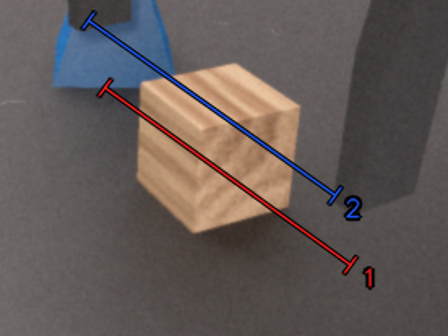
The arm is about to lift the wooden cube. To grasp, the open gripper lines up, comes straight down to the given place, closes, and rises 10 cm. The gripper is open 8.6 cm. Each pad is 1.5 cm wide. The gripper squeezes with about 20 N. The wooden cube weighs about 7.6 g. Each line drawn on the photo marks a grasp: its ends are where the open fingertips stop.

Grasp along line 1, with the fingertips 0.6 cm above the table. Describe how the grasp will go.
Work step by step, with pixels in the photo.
Open fingertips: [105, 87] and [350, 264]
Way in: clear.
The fingers overlap it by 1.7 cm from their tips.
Width at the pads: 2.3 cm
Once gripped, the pads press on it head-on.
Weight: about 7.6 g
Center of mass: [215, 145], 0.1 cm horizontally from the middle of where it's gripped
The pads can hold that.
Answer: It's held firmly, and lifts cleanly.
